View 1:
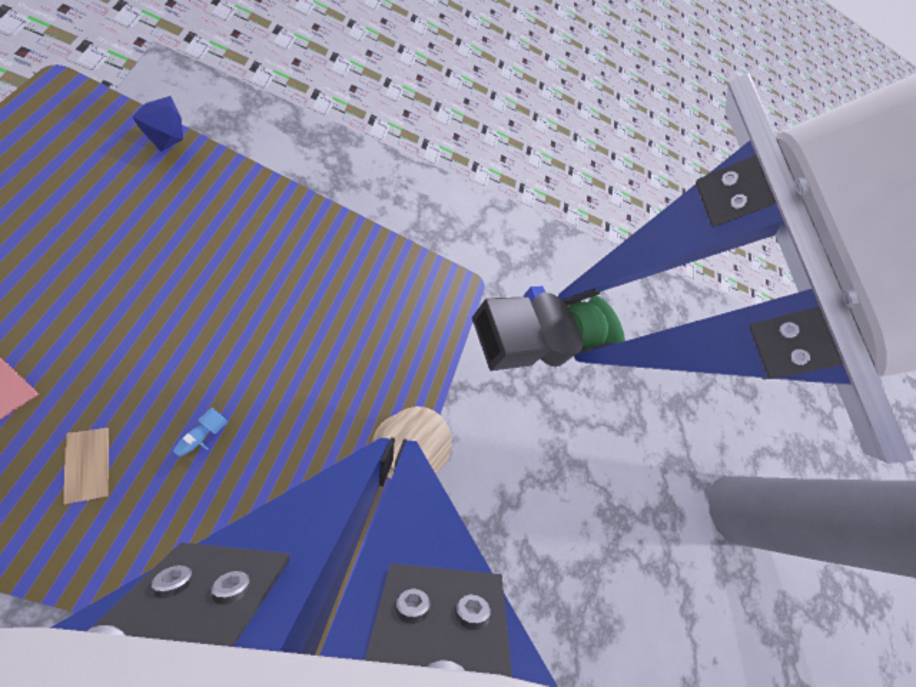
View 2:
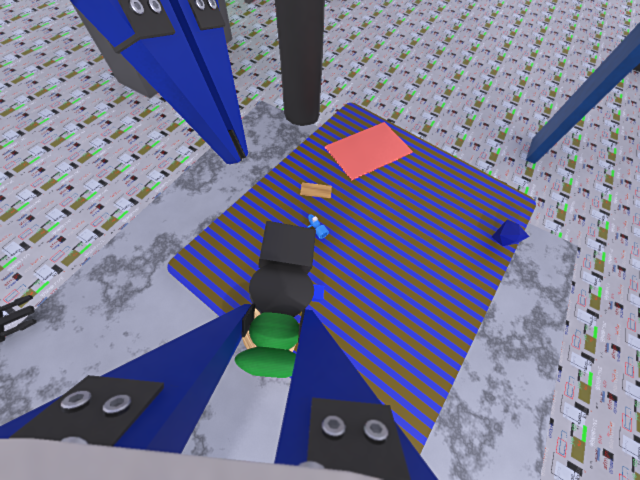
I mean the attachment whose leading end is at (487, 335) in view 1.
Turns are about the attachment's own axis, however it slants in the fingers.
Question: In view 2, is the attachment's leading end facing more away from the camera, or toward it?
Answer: away

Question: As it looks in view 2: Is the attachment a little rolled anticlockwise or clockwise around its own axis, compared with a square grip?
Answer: clockwise
